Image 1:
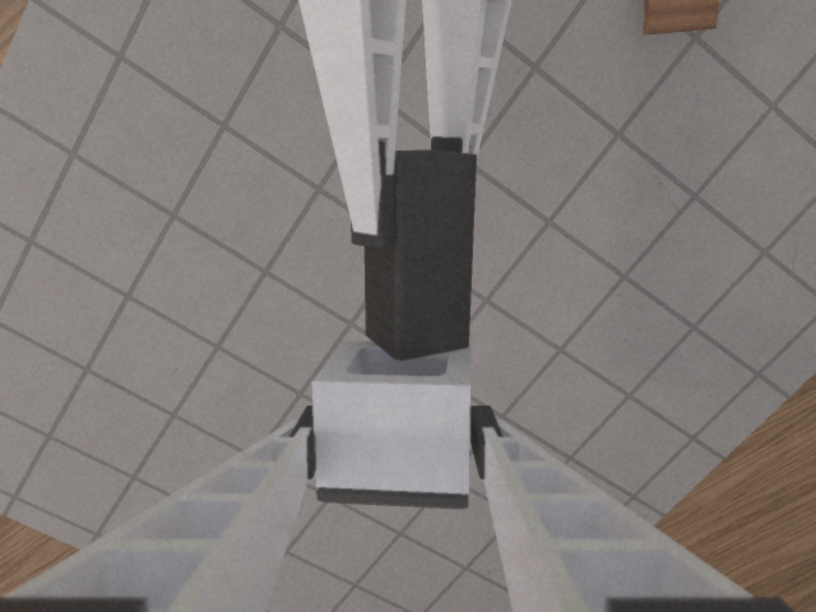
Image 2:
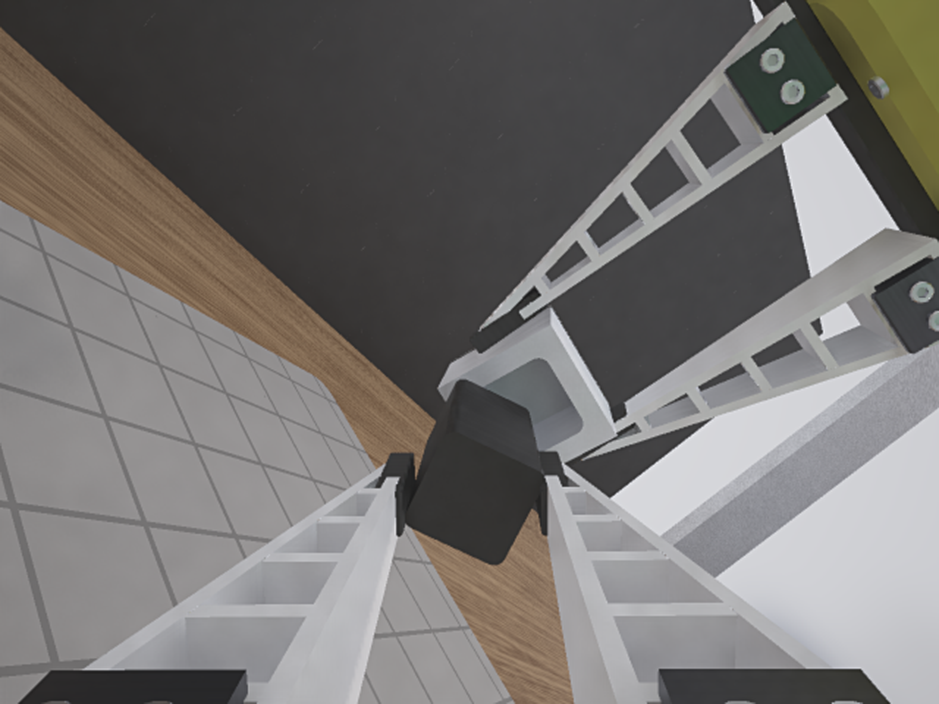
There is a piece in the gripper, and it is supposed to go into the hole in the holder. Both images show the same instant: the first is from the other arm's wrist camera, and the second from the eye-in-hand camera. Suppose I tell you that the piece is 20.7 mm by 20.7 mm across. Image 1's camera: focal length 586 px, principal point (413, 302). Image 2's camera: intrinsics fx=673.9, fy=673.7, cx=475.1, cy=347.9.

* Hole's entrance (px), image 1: (399, 360)
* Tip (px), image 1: (416, 340)
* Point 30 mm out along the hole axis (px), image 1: (398, 231)
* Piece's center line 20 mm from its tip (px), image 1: (417, 263)
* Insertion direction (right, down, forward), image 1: [0.01, 0.98, 0.19]
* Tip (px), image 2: (477, 429)
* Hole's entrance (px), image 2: (526, 412)
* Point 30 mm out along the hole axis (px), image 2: (522, 460)
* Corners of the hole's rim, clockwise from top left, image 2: (466, 396), (543, 353), (587, 428), (511, 468)
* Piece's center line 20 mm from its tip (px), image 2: (476, 454)
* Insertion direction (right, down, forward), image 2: [0.10, -0.24, 0.96]
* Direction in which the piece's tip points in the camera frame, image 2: [0.02, -0.17, 0.99]
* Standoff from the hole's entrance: 1.6 mm
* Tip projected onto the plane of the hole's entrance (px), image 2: (478, 426)
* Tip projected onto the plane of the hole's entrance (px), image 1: (416, 346)
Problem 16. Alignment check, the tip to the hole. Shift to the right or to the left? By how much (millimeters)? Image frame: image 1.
Left, 4.0 mm
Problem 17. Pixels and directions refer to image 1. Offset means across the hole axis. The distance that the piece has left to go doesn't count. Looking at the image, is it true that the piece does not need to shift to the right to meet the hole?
Yes
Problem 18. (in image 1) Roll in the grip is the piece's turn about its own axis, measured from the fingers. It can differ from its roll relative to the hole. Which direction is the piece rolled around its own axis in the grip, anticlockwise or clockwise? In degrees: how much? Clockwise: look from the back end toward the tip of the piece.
Clockwise, 27°
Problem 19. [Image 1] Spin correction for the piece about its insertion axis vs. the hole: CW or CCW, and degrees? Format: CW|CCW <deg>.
CW 33
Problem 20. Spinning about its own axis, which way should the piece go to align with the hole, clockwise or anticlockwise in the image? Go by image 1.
It should go clockwise.
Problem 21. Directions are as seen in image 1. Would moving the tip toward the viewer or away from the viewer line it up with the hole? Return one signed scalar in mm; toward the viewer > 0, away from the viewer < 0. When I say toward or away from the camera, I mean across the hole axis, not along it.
+12.4
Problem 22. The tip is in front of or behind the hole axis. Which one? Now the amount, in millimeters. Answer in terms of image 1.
Behind, 12.4 mm
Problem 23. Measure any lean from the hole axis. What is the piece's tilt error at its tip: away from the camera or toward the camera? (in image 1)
The tip is off by 7° away from the camera.
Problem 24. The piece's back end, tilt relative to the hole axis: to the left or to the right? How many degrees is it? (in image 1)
Right, 1°
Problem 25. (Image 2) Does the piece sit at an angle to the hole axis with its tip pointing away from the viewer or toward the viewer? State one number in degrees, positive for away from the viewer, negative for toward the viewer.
+5
